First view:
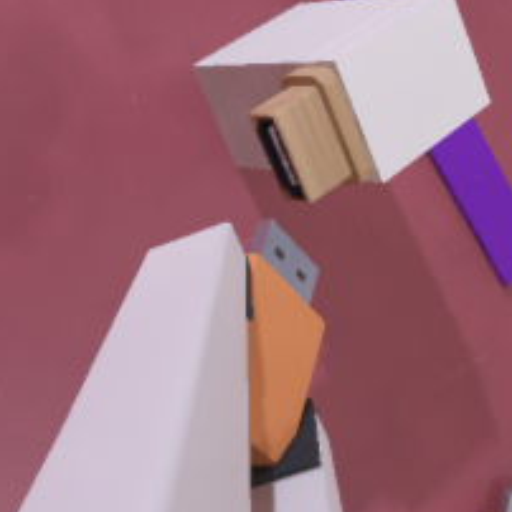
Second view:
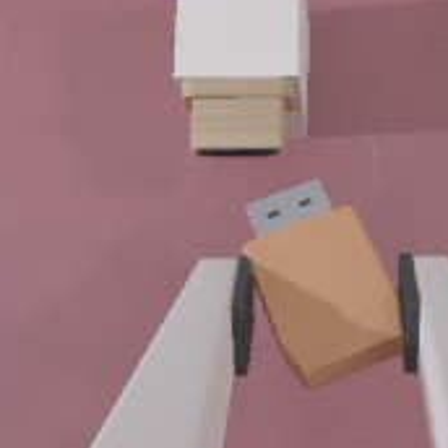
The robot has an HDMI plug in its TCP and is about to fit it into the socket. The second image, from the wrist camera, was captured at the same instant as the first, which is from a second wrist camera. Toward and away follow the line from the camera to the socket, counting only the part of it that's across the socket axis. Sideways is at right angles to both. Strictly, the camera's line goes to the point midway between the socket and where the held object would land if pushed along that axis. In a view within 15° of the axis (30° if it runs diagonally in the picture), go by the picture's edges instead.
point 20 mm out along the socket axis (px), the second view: x=236, y=255
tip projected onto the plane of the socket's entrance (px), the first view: x=332, y=211
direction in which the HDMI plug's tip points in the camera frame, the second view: [-0.38, -0.69, 0.62]
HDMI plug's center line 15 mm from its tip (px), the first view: x=261, y=323
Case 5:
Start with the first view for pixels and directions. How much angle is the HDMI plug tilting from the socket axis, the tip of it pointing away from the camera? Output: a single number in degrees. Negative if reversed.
15
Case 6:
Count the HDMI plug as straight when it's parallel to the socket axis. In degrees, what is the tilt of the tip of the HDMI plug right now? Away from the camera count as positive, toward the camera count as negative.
+15°
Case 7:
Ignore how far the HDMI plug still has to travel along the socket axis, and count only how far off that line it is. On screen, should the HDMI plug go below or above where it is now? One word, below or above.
above
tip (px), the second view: x=282, y=197
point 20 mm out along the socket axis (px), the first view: x=189, y=219
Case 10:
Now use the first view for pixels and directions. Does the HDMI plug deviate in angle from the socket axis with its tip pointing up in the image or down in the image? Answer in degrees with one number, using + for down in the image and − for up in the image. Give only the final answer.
-30
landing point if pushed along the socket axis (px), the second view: x=283, y=140
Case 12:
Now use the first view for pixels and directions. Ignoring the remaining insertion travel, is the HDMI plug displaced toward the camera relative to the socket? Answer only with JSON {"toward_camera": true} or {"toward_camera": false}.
{"toward_camera": true}
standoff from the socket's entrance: 11 mm
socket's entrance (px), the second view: x=238, y=153
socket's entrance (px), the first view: x=279, y=159
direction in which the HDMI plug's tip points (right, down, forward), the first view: [0.25, -0.75, 0.62]
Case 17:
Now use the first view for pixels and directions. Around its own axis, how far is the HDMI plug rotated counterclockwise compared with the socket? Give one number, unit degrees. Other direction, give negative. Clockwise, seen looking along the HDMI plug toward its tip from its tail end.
-1
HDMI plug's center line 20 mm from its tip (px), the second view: x=321, y=286
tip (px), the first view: x=285, y=245
